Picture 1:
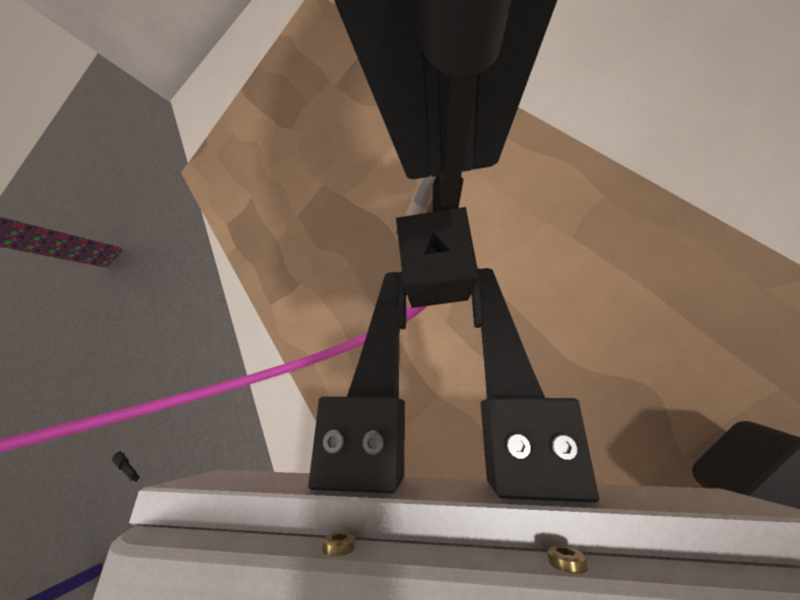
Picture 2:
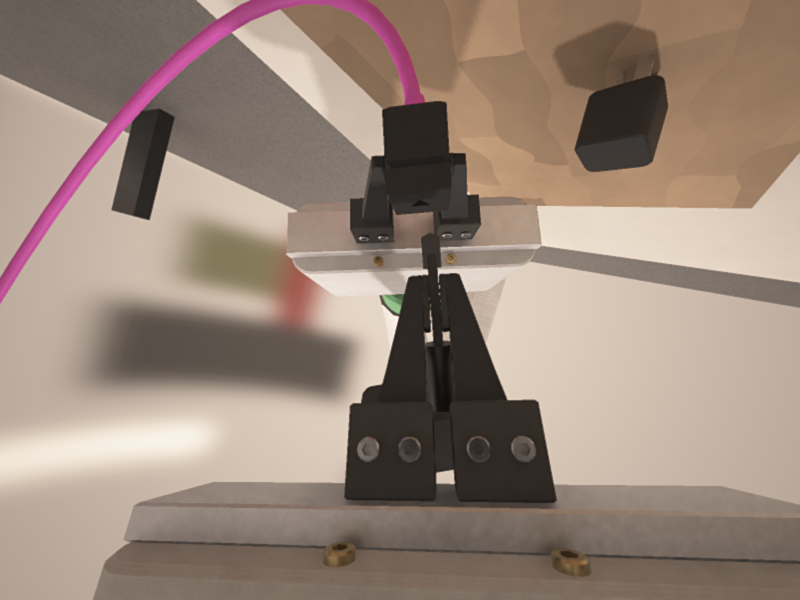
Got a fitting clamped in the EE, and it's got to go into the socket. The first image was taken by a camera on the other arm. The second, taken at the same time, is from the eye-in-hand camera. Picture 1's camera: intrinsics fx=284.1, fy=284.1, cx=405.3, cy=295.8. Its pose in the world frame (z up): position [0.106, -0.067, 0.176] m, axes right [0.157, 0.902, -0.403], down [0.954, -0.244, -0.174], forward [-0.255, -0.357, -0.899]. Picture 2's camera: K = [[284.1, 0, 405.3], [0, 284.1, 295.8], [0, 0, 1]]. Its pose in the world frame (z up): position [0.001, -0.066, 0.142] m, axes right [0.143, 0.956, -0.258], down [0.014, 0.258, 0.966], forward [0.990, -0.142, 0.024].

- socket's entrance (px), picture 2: (420, 203)
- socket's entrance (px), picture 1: (435, 245)
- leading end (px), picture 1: (444, 203)
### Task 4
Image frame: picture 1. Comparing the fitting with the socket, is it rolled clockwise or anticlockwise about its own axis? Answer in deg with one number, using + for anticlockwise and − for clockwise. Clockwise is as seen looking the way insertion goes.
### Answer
0
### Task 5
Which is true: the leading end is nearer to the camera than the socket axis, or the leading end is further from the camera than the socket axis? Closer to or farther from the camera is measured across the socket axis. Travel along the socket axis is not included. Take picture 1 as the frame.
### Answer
further
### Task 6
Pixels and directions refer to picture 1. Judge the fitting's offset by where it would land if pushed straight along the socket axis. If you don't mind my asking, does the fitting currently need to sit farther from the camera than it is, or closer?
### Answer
closer
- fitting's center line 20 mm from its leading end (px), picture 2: (435, 310)
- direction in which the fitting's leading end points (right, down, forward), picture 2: [-0.07, -1.00, 0.03]
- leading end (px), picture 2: (429, 235)
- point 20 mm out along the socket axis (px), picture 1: (435, 192)
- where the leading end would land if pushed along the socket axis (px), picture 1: (442, 228)
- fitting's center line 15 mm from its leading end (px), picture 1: (449, 143)
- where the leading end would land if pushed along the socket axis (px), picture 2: (427, 198)
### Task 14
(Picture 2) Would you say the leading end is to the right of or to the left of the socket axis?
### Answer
right
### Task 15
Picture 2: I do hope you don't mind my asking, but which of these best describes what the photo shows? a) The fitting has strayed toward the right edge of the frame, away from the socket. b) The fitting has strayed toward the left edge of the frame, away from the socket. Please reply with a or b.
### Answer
a
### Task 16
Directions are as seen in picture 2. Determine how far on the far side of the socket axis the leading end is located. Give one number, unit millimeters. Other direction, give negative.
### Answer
-4.0
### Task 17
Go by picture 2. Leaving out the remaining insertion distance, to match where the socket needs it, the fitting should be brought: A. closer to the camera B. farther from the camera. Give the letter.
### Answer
B
